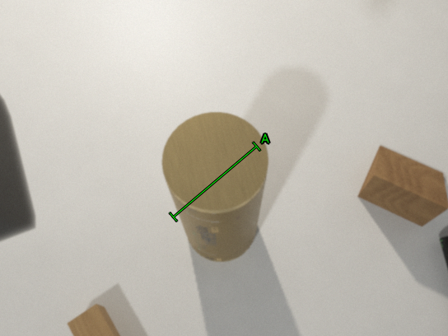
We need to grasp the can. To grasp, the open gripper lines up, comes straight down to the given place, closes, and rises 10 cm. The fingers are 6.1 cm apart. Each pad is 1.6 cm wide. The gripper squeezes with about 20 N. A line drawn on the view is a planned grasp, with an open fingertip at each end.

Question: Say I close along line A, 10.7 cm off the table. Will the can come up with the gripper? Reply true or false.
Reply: true
